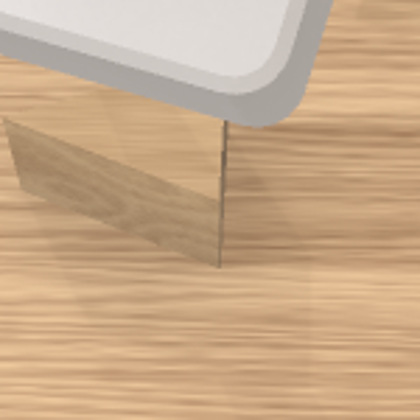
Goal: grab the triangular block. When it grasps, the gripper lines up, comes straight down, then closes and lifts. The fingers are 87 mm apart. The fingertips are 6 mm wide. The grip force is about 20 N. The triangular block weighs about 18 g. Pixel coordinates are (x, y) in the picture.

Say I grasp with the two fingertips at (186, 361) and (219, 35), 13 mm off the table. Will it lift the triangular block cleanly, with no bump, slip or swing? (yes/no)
yes
